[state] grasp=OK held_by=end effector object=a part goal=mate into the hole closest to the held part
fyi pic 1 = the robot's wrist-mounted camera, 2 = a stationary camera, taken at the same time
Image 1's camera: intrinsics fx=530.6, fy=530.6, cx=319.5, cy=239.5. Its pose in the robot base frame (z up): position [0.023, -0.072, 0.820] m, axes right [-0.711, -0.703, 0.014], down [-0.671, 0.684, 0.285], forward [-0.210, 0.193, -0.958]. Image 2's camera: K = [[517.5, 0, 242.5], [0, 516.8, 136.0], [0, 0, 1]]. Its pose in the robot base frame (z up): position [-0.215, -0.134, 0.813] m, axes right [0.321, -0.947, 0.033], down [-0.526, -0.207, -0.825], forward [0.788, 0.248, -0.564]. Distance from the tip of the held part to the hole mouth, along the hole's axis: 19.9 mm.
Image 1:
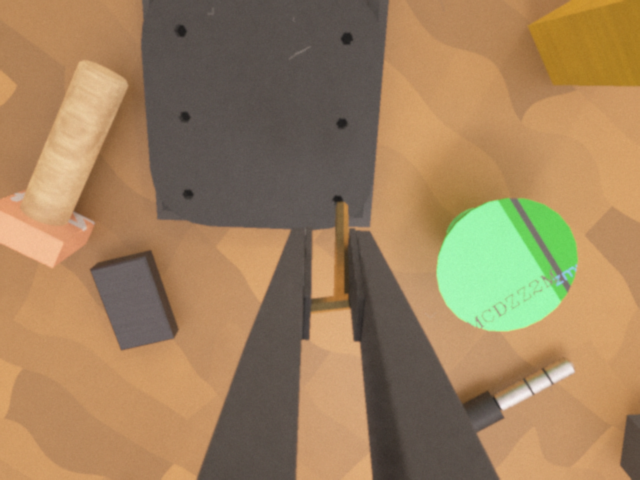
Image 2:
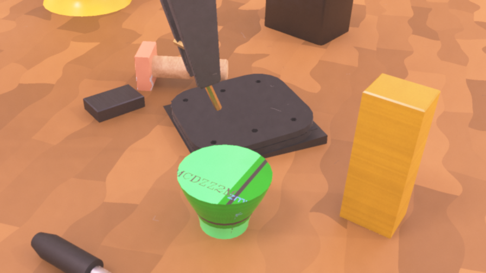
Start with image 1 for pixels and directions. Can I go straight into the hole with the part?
No. Tilt the part's back end 5.2 deg right and 16.4 deg toward the camera, pivoting on its tip. Roll it 13.8 deg clockwise, as seen from its back end. Move the part 1 mm left and 4 mm away from the camera. Then guide it straight in.
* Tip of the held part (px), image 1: (341, 206)
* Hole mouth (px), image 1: (337, 200)
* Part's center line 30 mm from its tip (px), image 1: (341, 279)
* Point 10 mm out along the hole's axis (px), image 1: (339, 210)
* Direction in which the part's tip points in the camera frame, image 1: [0.04, -0.62, 0.79]
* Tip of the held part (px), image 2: (218, 108)
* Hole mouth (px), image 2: (213, 142)
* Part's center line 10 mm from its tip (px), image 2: (211, 93)
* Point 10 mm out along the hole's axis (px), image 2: (212, 126)
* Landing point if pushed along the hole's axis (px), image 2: (221, 140)
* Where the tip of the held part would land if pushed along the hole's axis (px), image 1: (338, 187)
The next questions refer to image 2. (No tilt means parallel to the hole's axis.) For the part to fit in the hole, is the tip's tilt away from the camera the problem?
Yes
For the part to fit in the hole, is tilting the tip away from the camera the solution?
No
